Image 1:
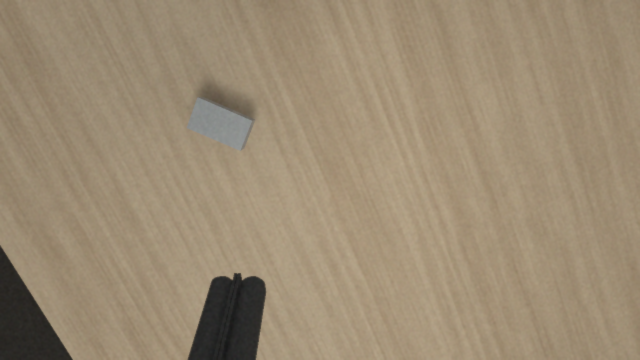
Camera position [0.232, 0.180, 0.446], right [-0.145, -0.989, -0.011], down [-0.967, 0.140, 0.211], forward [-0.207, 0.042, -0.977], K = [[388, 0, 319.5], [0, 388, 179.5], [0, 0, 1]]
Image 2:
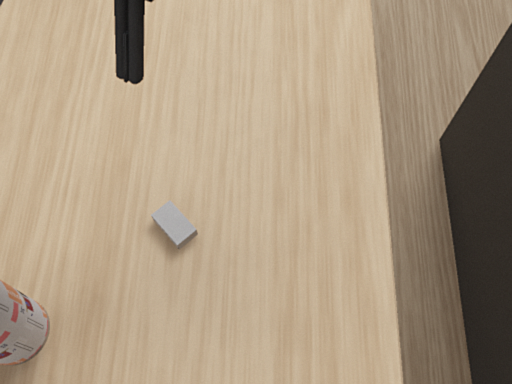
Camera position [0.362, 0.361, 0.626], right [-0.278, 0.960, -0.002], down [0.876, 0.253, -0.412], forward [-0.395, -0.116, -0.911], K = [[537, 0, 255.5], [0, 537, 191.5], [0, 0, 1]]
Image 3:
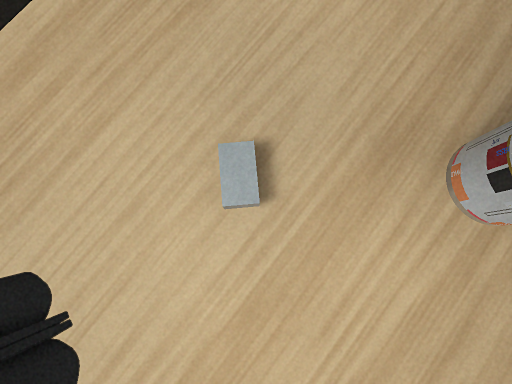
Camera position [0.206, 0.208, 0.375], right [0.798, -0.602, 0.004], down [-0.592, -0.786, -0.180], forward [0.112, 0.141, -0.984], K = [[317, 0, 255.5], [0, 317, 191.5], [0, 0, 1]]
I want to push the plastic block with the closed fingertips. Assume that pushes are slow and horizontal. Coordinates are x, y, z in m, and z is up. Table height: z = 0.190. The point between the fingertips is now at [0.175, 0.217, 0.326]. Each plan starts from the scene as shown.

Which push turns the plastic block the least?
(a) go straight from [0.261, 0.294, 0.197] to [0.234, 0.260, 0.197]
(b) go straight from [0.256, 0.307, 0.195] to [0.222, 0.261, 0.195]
(a)

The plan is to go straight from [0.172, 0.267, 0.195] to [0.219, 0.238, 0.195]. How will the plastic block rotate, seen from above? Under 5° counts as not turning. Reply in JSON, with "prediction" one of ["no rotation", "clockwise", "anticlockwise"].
{"prediction": "anticlockwise"}

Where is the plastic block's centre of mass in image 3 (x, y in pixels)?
[238, 175]

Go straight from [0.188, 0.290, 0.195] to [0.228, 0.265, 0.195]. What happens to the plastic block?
It slides, and turns clockwise by about 25° (seen from above).

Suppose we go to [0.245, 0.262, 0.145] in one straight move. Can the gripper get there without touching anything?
No

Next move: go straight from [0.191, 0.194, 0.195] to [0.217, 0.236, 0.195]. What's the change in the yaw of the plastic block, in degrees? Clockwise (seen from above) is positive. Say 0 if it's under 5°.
0
